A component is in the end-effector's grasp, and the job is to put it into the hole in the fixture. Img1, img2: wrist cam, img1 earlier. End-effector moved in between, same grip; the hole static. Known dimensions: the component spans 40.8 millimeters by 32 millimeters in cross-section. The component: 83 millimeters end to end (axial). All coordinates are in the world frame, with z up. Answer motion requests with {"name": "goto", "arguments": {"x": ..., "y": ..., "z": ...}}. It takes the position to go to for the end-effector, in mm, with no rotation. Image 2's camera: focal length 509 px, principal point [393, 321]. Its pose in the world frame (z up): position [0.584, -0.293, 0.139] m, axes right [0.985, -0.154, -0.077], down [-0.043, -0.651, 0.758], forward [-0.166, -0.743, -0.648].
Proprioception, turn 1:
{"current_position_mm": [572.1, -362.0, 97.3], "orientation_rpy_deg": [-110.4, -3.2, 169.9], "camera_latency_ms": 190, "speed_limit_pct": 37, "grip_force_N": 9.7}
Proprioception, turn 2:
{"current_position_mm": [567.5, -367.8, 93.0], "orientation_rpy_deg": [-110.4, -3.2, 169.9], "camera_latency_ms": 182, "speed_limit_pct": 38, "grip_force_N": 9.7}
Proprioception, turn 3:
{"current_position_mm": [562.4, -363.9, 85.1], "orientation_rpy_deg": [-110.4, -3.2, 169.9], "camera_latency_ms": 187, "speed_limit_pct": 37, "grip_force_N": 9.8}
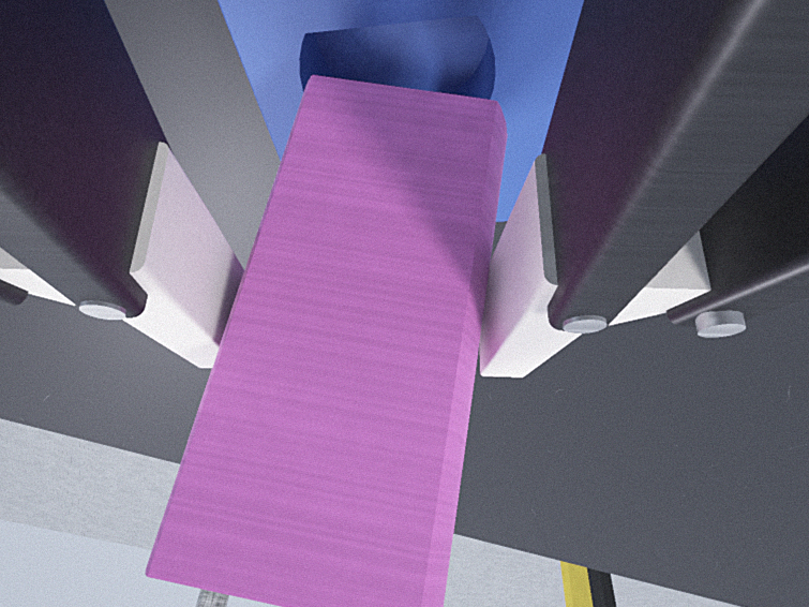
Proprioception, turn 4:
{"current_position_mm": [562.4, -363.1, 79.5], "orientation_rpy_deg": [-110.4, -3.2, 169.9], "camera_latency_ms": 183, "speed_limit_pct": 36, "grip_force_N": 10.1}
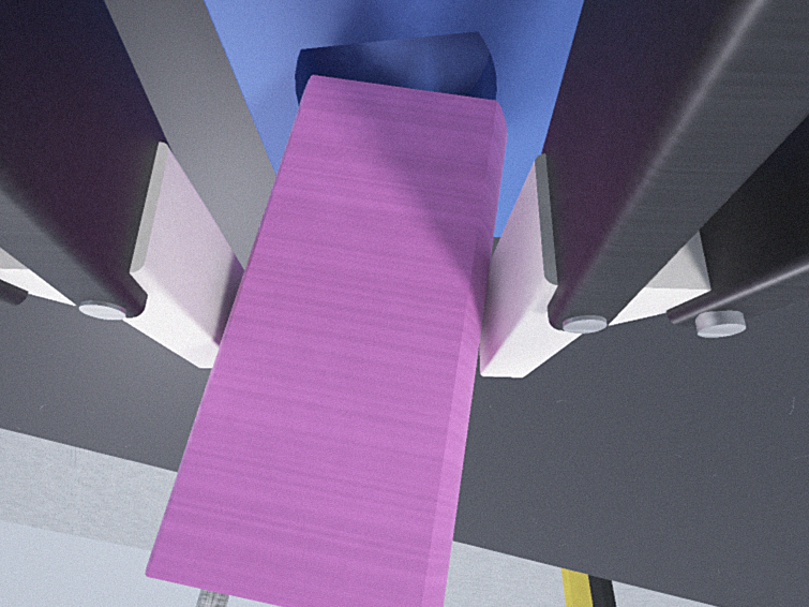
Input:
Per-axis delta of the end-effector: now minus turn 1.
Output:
[-9.7, -1.1, -17.8]
